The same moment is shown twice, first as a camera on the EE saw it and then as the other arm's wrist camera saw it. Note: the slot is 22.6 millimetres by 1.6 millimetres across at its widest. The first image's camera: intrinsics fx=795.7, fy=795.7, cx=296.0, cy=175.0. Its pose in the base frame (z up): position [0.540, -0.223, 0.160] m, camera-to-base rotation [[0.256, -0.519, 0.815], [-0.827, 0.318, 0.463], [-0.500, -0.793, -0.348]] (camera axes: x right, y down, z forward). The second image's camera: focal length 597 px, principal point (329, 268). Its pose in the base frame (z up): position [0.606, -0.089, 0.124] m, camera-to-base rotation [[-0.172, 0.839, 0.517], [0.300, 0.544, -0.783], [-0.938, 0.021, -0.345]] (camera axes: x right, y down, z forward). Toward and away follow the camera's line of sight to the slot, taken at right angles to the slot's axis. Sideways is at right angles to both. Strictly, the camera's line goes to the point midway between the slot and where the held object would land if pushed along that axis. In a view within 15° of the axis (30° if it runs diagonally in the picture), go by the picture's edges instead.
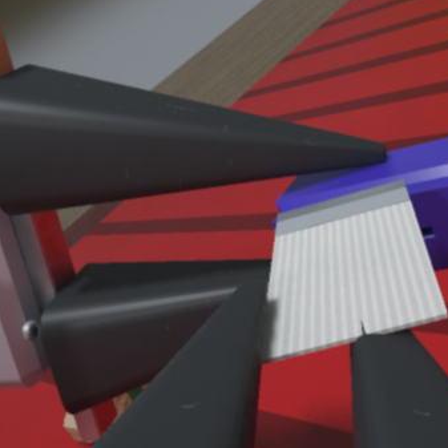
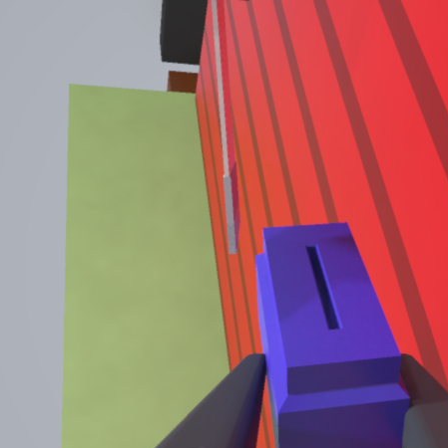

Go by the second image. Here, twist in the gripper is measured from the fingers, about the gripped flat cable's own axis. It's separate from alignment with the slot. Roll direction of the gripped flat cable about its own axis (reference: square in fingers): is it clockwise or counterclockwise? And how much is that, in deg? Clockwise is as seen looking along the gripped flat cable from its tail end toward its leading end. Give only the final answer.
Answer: 18 deg counterclockwise

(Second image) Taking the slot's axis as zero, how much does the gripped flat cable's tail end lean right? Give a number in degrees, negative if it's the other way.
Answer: -2

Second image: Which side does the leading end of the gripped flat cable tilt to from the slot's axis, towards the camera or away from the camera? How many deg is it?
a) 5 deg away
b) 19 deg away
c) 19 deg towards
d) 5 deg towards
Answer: c

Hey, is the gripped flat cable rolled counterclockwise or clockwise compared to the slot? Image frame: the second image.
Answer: Clockwise

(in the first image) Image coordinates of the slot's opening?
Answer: (373, 242)

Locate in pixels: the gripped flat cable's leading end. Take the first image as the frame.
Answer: (340, 199)

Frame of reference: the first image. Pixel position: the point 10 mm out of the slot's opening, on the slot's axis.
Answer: (359, 269)

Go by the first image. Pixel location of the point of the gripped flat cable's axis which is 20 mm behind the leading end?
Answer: (344, 245)

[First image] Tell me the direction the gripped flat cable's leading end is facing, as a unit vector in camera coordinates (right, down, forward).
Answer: [0.02, -0.31, 0.95]

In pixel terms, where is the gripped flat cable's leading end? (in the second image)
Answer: (235, 235)

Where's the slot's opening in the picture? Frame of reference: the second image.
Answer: (322, 282)

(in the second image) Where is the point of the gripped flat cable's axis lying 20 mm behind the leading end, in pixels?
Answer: (225, 95)

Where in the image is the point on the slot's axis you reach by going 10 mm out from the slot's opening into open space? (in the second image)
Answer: (323, 228)

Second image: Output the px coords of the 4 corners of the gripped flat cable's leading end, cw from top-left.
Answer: (234, 222), (240, 221), (236, 253), (229, 253)

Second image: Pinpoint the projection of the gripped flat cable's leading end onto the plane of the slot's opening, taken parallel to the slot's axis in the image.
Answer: (238, 285)

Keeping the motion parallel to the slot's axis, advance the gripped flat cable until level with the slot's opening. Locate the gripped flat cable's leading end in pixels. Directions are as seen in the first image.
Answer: (355, 177)

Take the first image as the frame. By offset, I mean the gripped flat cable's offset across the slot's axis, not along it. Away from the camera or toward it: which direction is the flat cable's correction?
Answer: Away from the camera.

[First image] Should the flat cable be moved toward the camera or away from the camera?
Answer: away from the camera

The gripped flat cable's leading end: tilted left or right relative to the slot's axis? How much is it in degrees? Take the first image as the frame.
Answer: 13 deg left
